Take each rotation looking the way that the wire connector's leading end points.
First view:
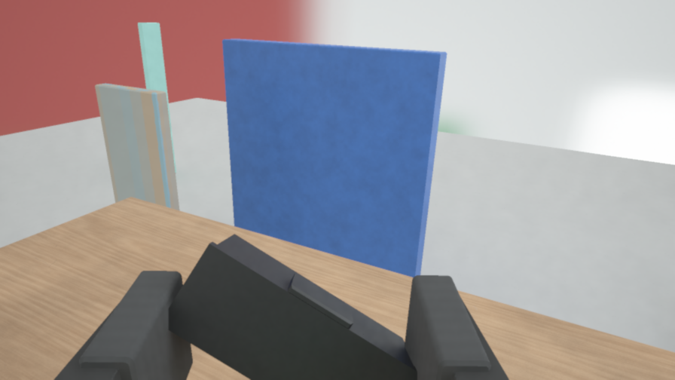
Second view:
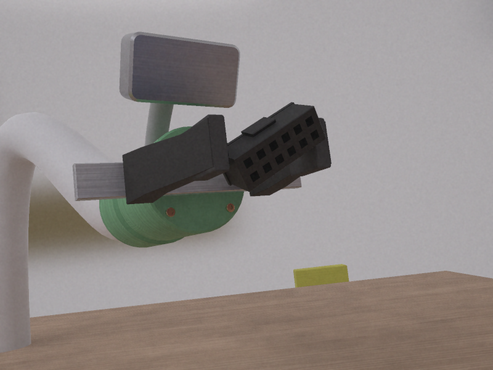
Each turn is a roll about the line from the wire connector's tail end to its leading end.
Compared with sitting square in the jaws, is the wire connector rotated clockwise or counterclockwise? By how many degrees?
clockwise, 31°
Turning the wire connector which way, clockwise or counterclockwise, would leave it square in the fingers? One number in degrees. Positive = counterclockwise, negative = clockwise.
31
